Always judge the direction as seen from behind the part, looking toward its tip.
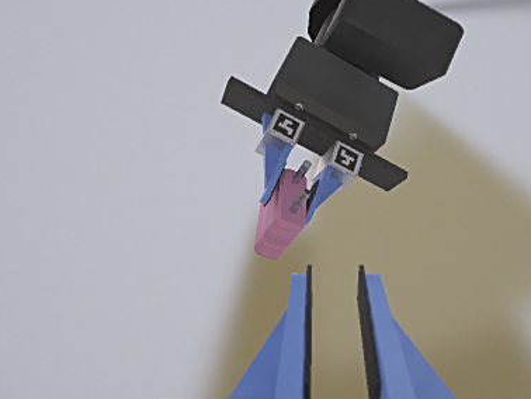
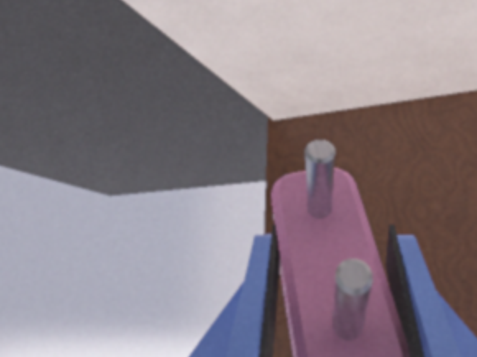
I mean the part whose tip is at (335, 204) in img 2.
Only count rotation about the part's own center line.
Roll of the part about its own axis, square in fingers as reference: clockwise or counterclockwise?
Clockwise

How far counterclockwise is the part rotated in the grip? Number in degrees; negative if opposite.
-11
